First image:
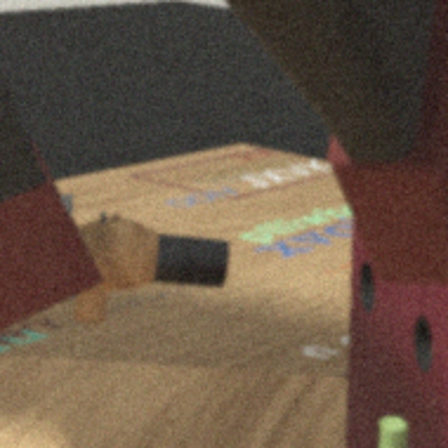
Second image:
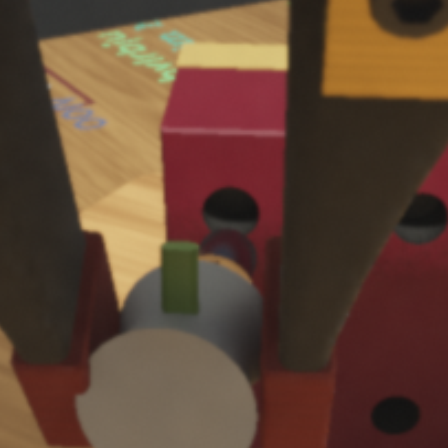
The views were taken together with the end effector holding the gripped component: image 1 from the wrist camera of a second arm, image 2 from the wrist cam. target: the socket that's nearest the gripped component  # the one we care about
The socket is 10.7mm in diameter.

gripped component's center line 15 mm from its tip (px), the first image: (142, 256)
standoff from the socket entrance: 28.2 mm
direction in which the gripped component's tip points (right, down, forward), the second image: [0.10, -0.48, 0.87]
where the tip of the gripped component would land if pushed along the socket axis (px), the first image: (369, 255)
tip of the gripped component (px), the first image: (225, 264)
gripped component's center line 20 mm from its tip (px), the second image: (207, 307)
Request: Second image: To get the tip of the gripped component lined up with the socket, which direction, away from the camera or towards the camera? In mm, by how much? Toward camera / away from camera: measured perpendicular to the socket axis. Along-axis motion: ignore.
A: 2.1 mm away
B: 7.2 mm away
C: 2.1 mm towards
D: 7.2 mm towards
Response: B
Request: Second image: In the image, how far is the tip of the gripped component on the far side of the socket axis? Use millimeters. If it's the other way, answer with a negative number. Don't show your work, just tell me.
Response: -7.2
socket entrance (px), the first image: (367, 286)
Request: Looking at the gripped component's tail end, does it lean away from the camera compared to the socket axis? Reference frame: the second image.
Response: no
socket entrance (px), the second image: (230, 213)
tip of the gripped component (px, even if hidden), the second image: (227, 255)
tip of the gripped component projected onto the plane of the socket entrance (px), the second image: (236, 178)
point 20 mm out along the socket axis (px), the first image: (266, 294)
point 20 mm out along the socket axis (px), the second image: (224, 268)
